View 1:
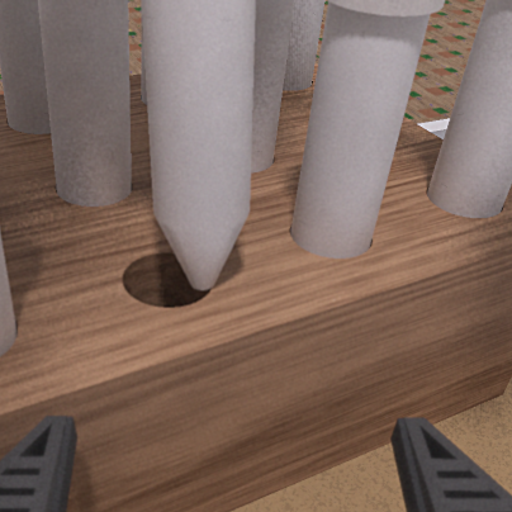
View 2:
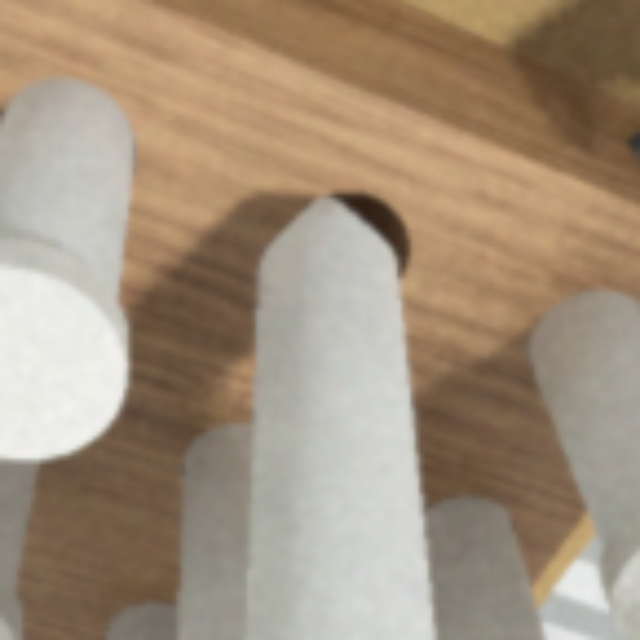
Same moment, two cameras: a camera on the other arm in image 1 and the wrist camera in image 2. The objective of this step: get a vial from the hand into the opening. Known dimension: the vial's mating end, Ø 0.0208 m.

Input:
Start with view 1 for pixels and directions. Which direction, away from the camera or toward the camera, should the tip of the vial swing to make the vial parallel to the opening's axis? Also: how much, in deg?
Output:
7° away
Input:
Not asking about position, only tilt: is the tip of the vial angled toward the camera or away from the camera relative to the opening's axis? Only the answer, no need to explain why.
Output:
Toward
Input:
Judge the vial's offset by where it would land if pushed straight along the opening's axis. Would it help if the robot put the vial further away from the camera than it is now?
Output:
Yes
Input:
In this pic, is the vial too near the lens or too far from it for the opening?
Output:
Too near
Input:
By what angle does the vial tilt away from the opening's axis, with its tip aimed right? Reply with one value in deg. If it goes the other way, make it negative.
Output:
4
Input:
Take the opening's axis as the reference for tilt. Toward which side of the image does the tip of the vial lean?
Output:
Right
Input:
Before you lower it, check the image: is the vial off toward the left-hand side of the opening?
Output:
No
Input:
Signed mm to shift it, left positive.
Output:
8.2 mm
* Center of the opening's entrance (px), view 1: [168, 279]
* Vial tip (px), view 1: [202, 284]
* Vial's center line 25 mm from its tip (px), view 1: [201, 182]
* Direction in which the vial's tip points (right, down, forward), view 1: [0.02, 0.82, 0.57]
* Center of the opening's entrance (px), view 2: [345, 253]
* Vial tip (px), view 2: [325, 211]
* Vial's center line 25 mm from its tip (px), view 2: [328, 304]
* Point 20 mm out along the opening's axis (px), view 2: [356, 313]
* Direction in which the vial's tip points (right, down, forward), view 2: [0.01, -0.74, 0.67]
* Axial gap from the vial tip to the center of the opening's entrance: 0.5 mm
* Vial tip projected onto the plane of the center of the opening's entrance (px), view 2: [325, 209]
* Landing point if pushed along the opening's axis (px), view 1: [202, 286]
